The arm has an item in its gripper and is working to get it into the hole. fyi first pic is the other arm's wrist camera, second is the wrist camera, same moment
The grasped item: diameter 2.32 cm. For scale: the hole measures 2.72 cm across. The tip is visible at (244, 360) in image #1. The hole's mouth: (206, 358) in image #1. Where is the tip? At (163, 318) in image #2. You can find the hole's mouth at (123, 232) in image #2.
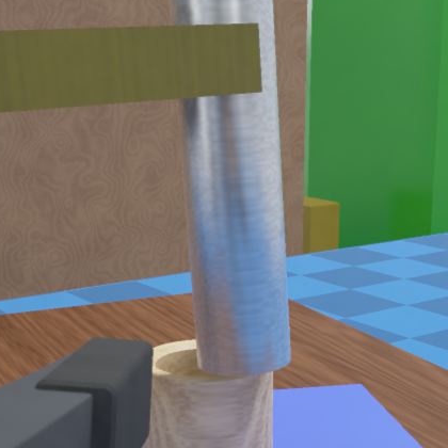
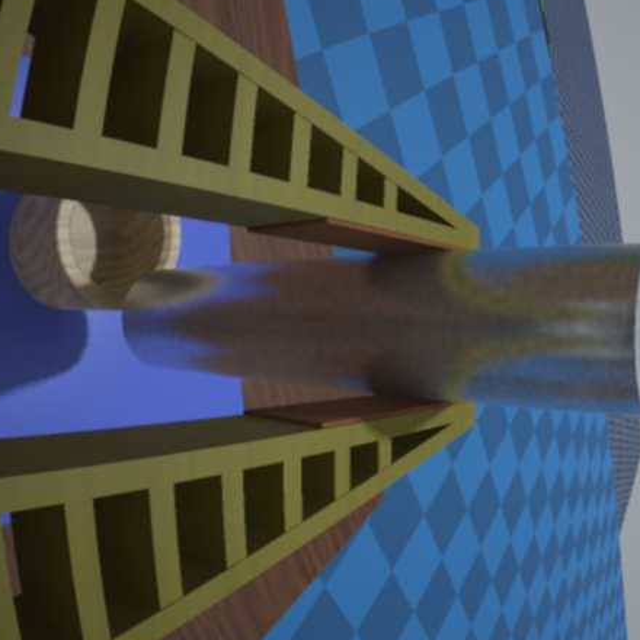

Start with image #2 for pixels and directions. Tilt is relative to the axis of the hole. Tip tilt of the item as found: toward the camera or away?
As found, the tip is tilted 3.7° away from the camera.
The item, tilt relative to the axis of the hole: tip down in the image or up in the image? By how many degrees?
0.5° down
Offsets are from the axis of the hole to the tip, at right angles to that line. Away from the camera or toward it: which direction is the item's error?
Away from the camera.
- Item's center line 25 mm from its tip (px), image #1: (238, 262)
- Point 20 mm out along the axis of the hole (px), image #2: (173, 224)
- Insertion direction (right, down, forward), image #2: [-0.90, -0.02, 0.44]
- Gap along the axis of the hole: 5.6 mm
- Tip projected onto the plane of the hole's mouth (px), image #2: (150, 318)
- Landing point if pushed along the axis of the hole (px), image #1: (244, 382)
